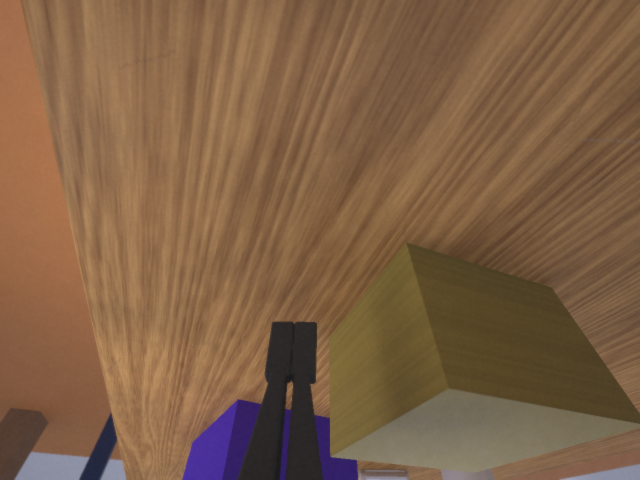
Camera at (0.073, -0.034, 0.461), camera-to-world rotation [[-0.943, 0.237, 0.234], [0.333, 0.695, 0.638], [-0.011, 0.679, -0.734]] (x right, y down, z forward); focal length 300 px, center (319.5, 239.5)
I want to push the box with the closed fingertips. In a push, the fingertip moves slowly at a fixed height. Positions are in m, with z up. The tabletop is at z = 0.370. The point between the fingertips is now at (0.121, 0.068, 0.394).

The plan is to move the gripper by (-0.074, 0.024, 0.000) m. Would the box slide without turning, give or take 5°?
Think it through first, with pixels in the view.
The push goes from (294, 326) to (482, 326).
In the view, it goes mostly right.
The center of mass is at (444, 369). Projected to the push's height, it's at (440, 358).
The push's line passes above the center of mass.
Pushing right, above the center of mass, turns it clockwise.
Answer: No

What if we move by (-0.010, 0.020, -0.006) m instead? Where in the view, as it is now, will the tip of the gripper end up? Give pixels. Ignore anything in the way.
(332, 333)
